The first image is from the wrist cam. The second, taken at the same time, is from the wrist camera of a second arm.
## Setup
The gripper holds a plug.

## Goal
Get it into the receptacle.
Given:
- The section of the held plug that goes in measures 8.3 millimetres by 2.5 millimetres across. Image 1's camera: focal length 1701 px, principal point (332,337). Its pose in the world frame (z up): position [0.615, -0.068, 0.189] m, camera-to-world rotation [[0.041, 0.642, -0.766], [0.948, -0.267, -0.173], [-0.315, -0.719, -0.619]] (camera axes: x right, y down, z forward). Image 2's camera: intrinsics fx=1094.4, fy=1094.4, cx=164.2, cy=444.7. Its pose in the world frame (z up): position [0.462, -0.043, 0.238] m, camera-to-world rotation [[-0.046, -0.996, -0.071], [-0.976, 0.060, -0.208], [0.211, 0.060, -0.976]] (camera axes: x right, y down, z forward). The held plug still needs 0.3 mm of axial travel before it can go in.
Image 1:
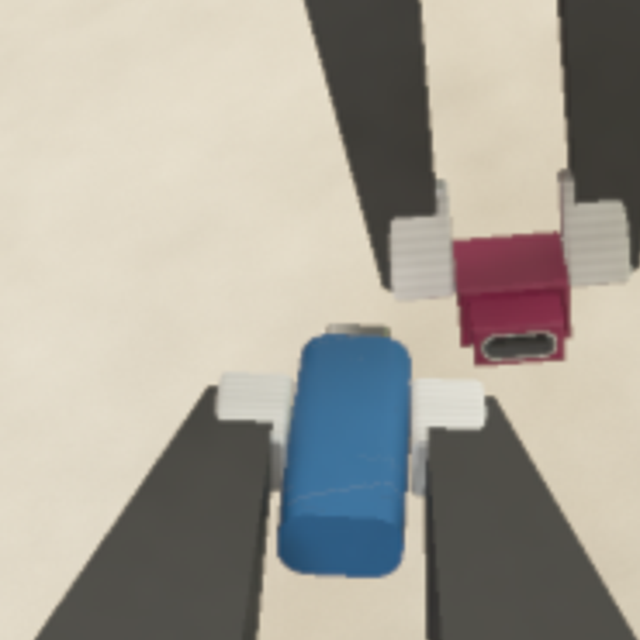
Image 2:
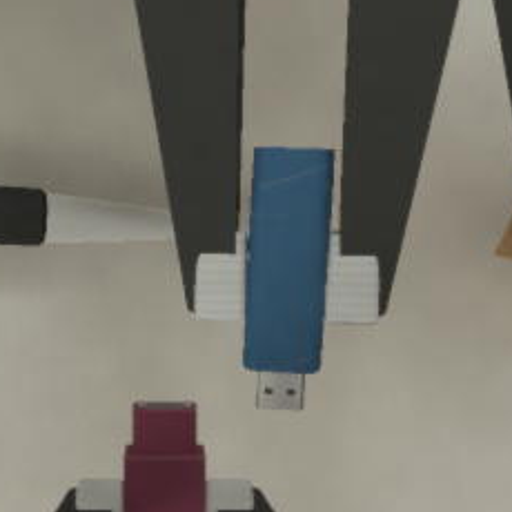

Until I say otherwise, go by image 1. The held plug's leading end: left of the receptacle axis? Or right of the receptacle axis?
left

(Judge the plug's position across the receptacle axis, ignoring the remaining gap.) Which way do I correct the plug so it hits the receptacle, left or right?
right

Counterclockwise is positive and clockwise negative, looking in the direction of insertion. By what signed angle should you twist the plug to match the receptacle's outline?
+7°

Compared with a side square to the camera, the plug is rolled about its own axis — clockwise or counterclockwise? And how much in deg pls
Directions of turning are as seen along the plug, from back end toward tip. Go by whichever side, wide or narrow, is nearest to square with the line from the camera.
2° counterclockwise

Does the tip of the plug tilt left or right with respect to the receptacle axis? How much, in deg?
2° right

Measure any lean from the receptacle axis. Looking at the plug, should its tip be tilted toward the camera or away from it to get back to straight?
away

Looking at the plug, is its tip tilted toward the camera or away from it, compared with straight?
toward

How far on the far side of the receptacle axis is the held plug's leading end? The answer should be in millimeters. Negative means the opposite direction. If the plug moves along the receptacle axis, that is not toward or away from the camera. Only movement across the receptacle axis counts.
-4

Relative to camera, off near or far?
Near
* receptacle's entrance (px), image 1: (519,346)
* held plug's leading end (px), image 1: (358,331)
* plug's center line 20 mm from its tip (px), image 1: (350,421)
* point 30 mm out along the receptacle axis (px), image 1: (539,478)
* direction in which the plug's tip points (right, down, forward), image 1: [0.06, -0.51, 0.86]
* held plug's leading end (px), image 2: (278,409)
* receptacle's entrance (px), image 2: (164,405)
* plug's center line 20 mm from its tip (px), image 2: (285,292)
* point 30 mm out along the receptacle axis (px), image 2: (164,231)
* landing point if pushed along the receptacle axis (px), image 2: (278,410)
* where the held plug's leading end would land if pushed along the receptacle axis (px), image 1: (358,330)
